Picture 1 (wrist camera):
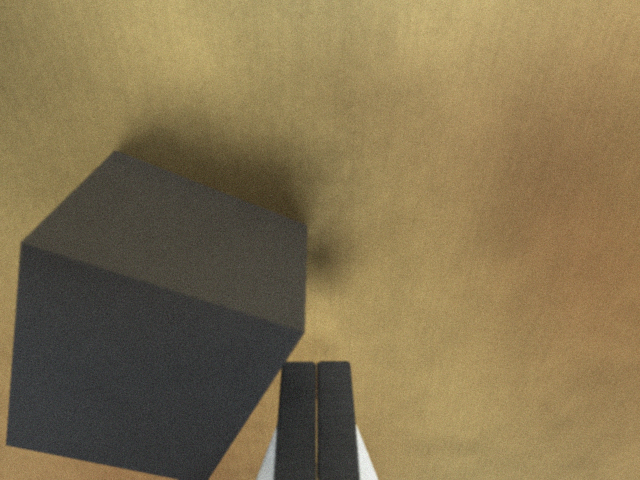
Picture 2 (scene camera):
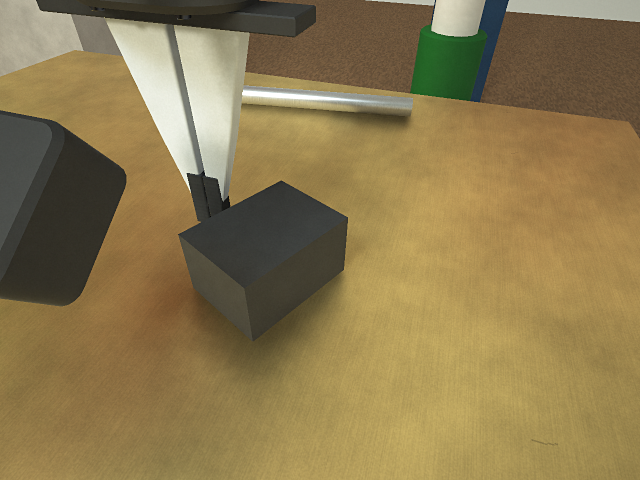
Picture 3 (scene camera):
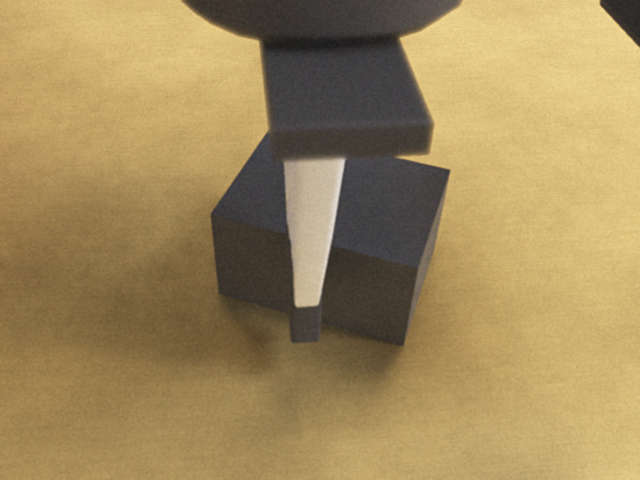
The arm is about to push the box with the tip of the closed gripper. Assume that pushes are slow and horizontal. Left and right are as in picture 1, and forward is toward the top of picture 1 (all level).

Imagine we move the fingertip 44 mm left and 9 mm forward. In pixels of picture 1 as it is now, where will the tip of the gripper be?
[139, 349]

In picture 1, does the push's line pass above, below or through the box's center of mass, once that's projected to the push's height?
Below it

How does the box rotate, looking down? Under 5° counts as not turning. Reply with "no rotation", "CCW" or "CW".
CW

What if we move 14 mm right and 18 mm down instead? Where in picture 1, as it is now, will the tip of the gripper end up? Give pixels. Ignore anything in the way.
[362, 320]
